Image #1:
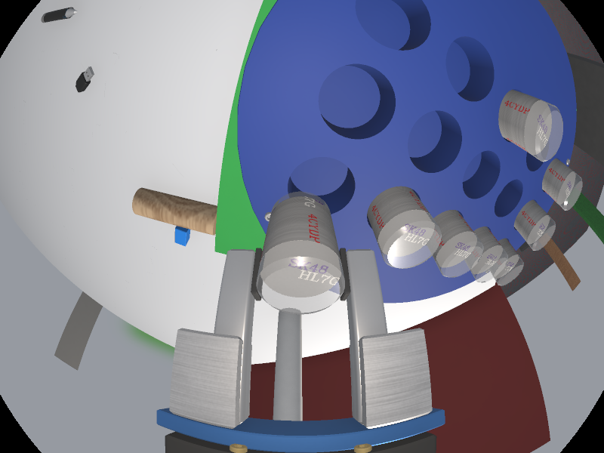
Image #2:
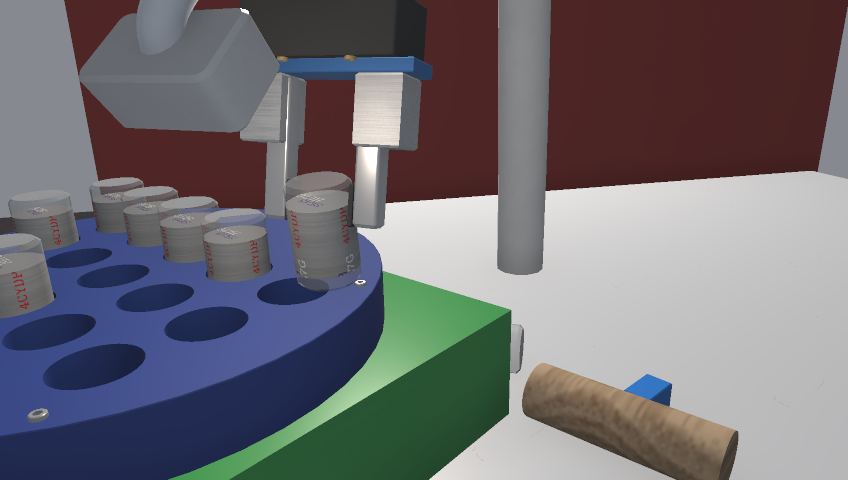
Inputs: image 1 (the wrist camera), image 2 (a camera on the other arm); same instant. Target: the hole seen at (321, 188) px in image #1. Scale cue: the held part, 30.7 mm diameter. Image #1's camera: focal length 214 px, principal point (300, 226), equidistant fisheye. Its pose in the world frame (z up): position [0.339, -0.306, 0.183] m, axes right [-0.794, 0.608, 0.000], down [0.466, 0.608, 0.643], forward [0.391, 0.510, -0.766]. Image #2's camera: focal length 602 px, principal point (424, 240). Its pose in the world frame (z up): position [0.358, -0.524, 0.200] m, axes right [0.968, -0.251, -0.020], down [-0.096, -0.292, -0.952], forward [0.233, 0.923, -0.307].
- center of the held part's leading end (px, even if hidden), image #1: (300, 216)
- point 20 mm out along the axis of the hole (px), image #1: (325, 213)
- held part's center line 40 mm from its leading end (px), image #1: (300, 274)
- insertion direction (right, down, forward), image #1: [0.00, -0.64, 0.77]
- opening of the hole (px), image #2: (293, 290)
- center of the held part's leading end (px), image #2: (330, 278)
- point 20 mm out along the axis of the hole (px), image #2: (289, 249)
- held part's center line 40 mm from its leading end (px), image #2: (319, 199)
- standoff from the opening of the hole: 1.5 mm
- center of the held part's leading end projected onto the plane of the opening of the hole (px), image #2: (330, 281)
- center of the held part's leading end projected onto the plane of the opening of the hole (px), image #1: (300, 215)
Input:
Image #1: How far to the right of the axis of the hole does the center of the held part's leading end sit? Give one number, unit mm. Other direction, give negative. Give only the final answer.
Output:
-11.3
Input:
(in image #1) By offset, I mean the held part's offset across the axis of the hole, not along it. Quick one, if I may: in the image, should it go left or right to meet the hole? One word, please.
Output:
right
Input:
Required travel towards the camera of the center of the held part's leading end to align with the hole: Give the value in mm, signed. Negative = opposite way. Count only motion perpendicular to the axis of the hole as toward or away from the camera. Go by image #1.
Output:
15.0
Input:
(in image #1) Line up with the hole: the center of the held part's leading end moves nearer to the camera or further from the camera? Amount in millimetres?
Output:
nearer, 15.0 mm
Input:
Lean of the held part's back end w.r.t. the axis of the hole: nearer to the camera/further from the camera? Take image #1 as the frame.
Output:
nearer
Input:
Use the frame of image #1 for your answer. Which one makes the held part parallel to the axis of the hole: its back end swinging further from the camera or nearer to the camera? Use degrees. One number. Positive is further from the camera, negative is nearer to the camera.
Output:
6
